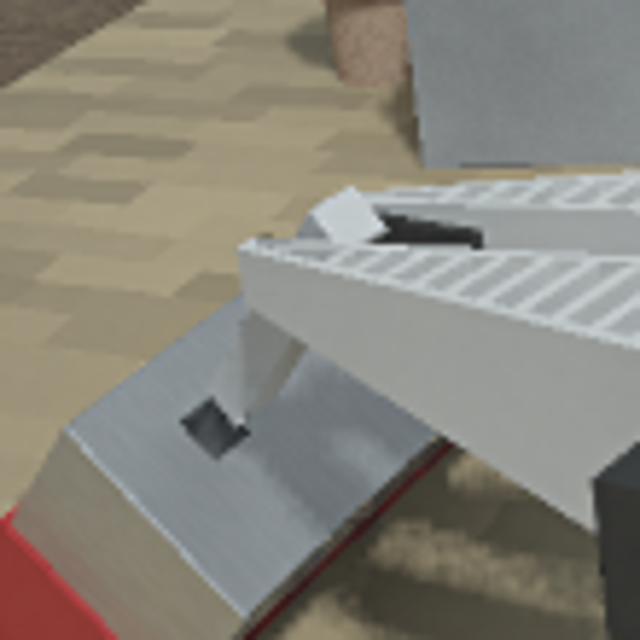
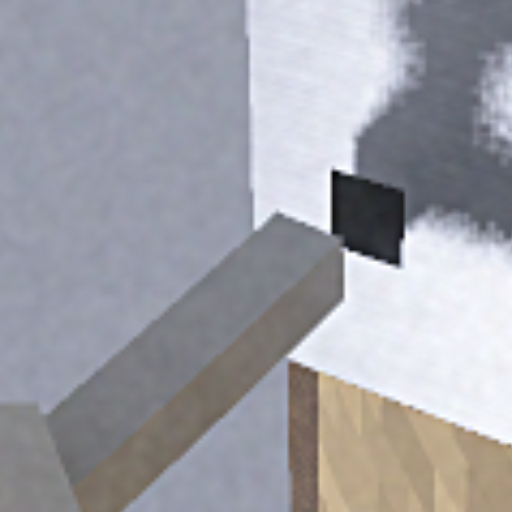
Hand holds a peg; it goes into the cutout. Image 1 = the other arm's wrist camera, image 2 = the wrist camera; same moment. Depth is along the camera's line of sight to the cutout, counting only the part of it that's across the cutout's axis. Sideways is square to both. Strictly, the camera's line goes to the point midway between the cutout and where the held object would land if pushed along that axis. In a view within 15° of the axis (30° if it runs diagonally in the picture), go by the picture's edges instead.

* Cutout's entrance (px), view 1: (214, 428)
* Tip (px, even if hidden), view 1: (239, 396)
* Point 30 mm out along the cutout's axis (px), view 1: (296, 314)
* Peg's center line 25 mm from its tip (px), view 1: (287, 317)
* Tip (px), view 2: (313, 252)
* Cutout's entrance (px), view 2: (367, 218)
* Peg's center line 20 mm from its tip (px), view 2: (173, 382)
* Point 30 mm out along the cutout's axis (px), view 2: (157, 354)
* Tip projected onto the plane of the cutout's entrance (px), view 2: (369, 216)
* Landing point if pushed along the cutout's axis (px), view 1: (216, 428)

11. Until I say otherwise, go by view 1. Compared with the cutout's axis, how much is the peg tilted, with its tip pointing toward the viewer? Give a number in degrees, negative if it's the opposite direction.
-10

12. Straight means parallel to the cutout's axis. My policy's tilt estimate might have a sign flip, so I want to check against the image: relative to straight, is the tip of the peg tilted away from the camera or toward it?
The tip is tilted away from the camera.

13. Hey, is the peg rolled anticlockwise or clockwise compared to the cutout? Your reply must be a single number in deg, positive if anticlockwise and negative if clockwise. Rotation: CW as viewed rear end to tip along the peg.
-5

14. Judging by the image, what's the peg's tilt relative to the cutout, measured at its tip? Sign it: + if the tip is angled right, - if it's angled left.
2°

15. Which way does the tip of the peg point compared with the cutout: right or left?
Right

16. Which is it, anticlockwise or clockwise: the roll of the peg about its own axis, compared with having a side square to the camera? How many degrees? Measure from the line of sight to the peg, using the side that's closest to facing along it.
Hard to tell from this view: somewhere between 41° clockwise and 5° clockwise. A closer look or another angle would help.

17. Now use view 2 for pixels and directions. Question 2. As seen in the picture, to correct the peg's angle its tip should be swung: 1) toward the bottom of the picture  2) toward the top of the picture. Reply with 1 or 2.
1

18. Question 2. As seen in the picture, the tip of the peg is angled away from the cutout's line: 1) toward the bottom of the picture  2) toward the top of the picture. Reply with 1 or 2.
2
